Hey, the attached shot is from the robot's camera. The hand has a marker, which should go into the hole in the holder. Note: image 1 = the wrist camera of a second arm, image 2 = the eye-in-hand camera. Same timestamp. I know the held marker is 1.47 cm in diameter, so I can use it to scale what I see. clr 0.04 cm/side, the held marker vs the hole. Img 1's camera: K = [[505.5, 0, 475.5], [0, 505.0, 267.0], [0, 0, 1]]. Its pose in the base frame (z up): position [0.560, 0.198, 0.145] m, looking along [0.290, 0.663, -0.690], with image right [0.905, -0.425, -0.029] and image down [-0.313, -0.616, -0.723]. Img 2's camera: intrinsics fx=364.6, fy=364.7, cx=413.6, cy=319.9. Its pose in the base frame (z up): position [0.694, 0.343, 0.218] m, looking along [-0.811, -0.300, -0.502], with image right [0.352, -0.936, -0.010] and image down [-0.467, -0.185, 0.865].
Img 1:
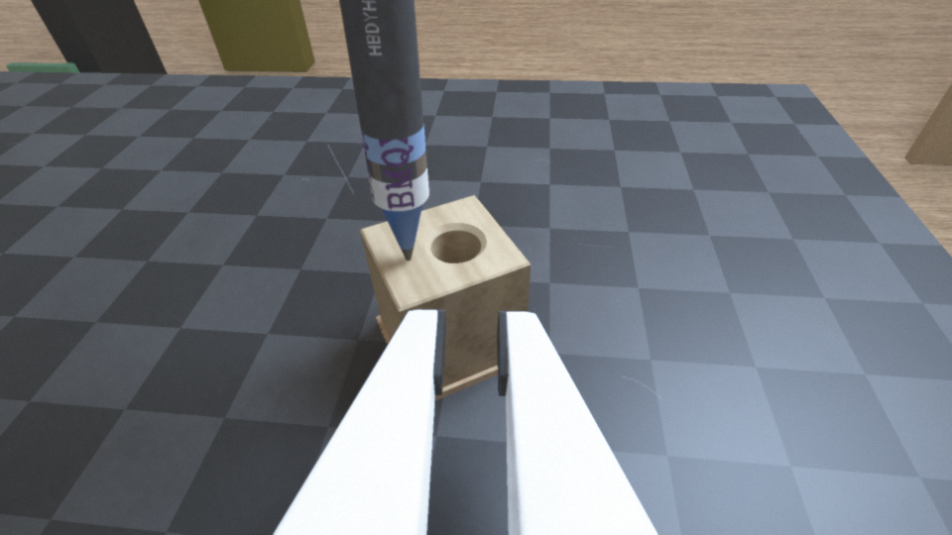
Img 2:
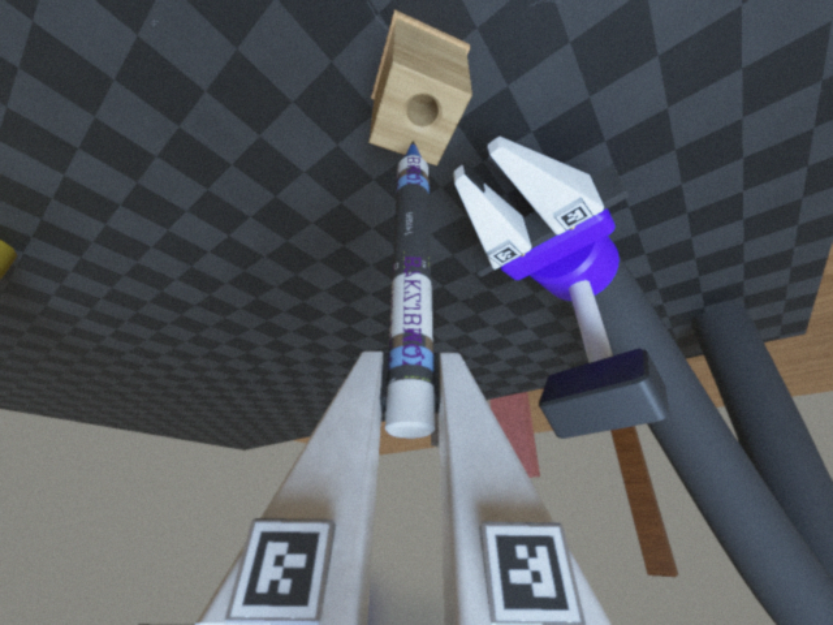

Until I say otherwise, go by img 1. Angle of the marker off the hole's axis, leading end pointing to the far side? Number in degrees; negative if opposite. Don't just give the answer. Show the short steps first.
Leading end at (408, 259)
50 mm back along its center line: (388, 91)
If it were straight, that would be at (381, 94)
The difference has a component of 1.8 px to the far side
At about 1.94 px/mm, that's 1.8 / 1.94 = 0.9 mm
Its tail end leans asin(0.9 / 50) = 1° that way, so its leading end points to the near side
Answer: -1
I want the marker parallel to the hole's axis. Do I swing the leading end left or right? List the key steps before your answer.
Leading end at (408, 259)
50 mm back along its center line: (388, 91)
If it were straight, that would be at (381, 94)
The difference has a component of 7.0 px right
At about 4.54 px/mm, that's 7.0 / 4.54 = 1.5 mm
Its tail end leans asin(1.5 / 50) = 2° that way, so its leading end points left
Answer: right
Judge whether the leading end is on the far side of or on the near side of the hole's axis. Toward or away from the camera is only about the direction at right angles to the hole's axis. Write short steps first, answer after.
Img 1: leading end at (408, 259), hole at (455, 242)
Img 2: leading end at (413, 142), hole at (422, 113)
Let g be the gap along the axis, d the offset away from img 1's camera, and s the offset to the right in img 1
s ≈ -14.3 mm
In img 1 it looks -4.0 mm out along the axis: 0.76 g + 0.65 d + 0.04 s = -4.0
In img 2 it looks 12.7 mm out along the axis: 0.5 g - 0.54 d - 0.67 s = 12.7
Solving: g = 0.2 mm, d = -5.6 mm
Answer: near side
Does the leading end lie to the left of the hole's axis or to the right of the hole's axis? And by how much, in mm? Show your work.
Leading end at (408, 259), hole at (455, 242)
Gap along the axis ≈ 0.2 mm
Pushed straight in, it lands at (408, 260)
Its miss has a component of 48.7 px left
Scale that way ≈ 3.4 px/mm
Offset = 48.7 / 3.4 = 14.3 mm
Answer: left, 14.3 mm
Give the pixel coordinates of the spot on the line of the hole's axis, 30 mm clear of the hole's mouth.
(449, 154)
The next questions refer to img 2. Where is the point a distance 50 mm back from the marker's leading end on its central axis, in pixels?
(412, 209)
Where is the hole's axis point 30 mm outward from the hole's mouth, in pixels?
(422, 153)
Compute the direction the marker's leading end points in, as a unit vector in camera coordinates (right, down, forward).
[0.01, -0.85, 0.53]
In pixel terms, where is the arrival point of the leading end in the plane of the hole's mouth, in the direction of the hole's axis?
(413, 141)
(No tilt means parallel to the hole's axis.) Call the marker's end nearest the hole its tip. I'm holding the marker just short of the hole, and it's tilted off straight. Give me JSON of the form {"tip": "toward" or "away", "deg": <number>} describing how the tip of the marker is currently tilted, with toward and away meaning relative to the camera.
{"tip": "away", "deg": 2}
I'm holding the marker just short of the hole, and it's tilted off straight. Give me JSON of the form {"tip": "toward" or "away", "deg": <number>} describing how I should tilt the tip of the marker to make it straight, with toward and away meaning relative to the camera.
{"tip": "toward", "deg": 2}
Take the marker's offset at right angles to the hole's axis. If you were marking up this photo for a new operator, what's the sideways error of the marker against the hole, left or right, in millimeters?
Left, 4.5 mm
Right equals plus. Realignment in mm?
4.5 mm
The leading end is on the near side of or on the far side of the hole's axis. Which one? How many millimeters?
far side, 14.7 mm
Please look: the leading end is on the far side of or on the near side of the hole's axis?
far side
